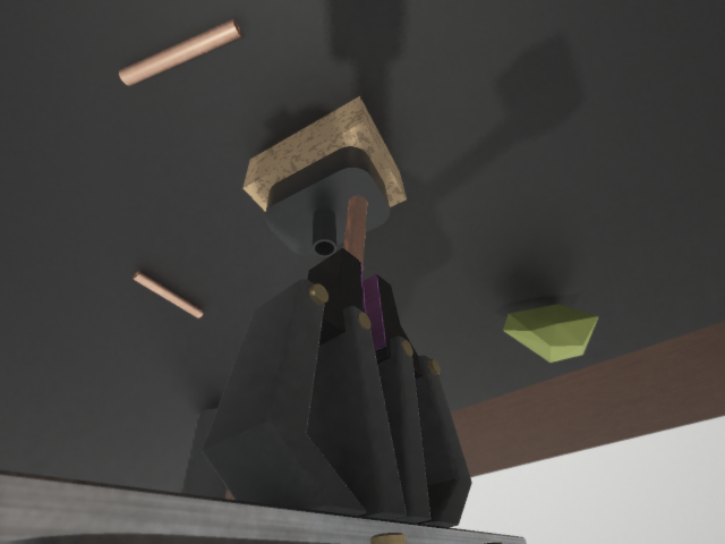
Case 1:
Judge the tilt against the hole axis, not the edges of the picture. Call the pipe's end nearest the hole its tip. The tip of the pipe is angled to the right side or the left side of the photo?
It is angled to the right side.

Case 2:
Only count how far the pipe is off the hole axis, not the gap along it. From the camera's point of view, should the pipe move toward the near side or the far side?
Toward the far side.

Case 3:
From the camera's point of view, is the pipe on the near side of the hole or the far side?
The near side.

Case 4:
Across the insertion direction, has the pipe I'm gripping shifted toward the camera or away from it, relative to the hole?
It has shifted toward the camera.

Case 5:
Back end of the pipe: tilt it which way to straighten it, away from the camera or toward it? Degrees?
Toward the camera, 6°

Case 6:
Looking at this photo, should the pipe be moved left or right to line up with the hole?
It should be moved left.

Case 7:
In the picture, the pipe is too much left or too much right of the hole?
Too much right

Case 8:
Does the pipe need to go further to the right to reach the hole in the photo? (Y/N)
N
